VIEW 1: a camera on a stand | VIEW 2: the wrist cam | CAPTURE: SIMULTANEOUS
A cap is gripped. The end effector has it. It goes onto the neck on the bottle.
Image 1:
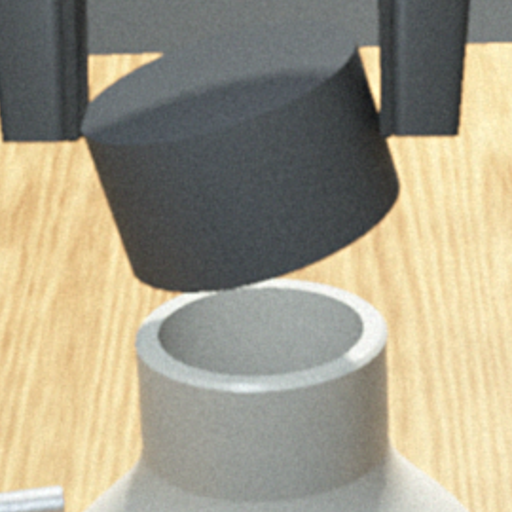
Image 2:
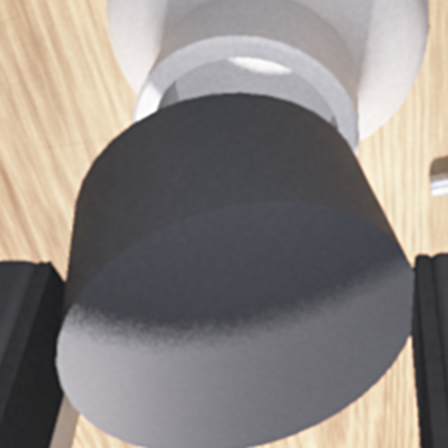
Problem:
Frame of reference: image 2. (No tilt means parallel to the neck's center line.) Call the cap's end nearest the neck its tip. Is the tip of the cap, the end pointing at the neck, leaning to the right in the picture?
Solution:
No
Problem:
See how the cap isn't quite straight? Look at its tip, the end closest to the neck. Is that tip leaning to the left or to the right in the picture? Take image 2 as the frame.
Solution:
Left
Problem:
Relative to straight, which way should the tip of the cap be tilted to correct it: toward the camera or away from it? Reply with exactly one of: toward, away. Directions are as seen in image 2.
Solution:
toward
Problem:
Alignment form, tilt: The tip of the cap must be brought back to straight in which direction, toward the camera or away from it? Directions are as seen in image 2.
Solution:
The tip must be brought back 5° toward the camera.
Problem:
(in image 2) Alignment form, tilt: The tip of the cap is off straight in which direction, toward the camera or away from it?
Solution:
The tip is off straight by 5° away from the camera.
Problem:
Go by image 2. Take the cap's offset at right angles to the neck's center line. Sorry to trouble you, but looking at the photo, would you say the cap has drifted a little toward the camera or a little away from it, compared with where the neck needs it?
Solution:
away
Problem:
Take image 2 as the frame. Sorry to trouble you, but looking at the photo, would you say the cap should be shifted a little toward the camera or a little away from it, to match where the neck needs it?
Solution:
toward
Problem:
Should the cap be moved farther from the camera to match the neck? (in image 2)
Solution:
No
